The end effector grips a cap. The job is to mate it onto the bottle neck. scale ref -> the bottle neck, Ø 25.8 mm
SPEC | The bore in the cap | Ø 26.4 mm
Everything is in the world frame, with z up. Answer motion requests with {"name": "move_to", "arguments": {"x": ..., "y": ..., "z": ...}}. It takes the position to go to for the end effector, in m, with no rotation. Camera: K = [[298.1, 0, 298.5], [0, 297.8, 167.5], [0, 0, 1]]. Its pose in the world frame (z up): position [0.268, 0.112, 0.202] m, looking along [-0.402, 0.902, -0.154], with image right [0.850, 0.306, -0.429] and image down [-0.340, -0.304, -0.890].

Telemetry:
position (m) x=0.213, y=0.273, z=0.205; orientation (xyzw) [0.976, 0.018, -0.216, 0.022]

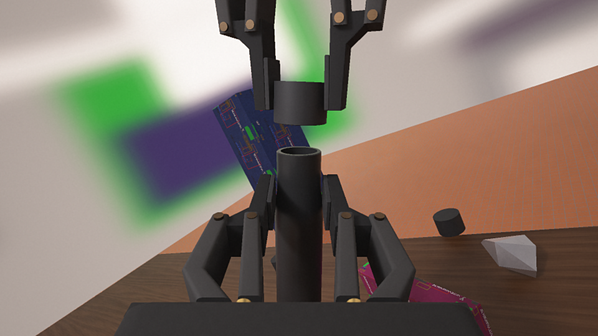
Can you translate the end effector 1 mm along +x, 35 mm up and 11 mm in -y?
{"name": "move_to", "arguments": {"x": 0.214, "y": 0.262, "z": 0.240}}
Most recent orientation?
[0.976, 0.018, -0.216, 0.022]
